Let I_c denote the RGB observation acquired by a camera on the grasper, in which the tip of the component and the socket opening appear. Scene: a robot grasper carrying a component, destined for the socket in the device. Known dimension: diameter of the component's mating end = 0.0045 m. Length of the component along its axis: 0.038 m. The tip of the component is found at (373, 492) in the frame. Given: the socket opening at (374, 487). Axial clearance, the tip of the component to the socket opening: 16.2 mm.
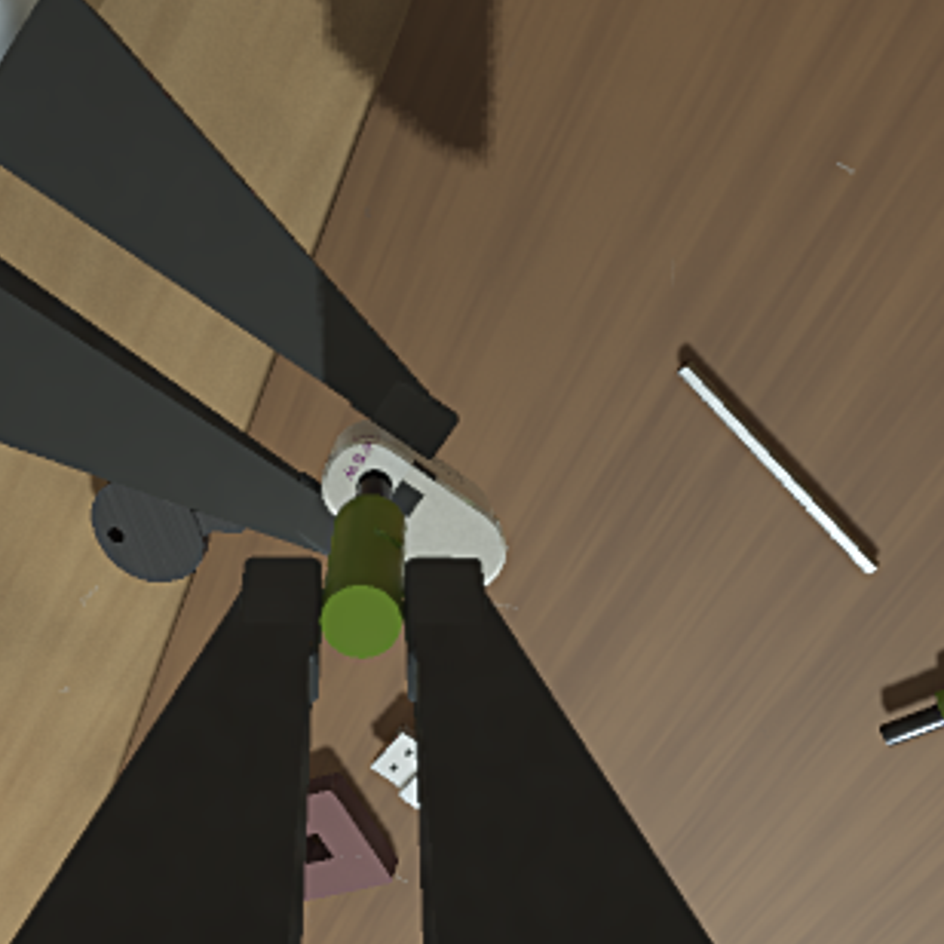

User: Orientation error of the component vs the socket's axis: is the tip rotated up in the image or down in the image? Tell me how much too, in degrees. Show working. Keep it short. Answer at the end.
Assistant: Tip at (373, 492)
30 mm back along its center line: (364, 589)
If it were straight, that would be at (369, 537)
The difference has a component of 53.2 px down in the image
At about 9.3 px/mm, that's 53.2 / 9.3 = 5.7 mm
Its rear end leans asin(5.7 / 30) = 11° that way, so its tip points up in the image
So: up, 11°
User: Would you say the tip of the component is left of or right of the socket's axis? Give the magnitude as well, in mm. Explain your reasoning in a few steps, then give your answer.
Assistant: Tip at (373, 492), socket at (374, 487)
Gap along the axis ≈ 16.2 mm
Pushed straight in, it lands at (375, 475)
Its miss has a component of 0.9 px right
Scale that way ≈ 7.07 px/mm
Offset = 0.9 / 7.07 = 0.1 mm
So: right, 0.1 mm
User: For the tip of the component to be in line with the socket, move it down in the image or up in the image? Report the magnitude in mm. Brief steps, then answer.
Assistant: Tip at (373, 492), socket at (374, 487)
Gap along the axis ≈ 16.2 mm
Pushed straight in, it lands at (375, 475)
Its miss has a component of 12.2 px up in the image
Scale that way ≈ 6.99 px/mm
Offset = 12.2 / 6.99 = 1.7 mm
So: down, 1.7 mm
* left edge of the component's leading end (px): (356, 492)
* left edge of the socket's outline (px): (356, 487)
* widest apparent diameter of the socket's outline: 36 px
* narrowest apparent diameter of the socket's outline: 35 px
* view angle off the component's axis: 20°
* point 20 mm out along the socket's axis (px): (372, 511)
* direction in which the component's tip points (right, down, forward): [0.03, -0.34, 0.94]
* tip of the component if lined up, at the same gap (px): (372, 506)
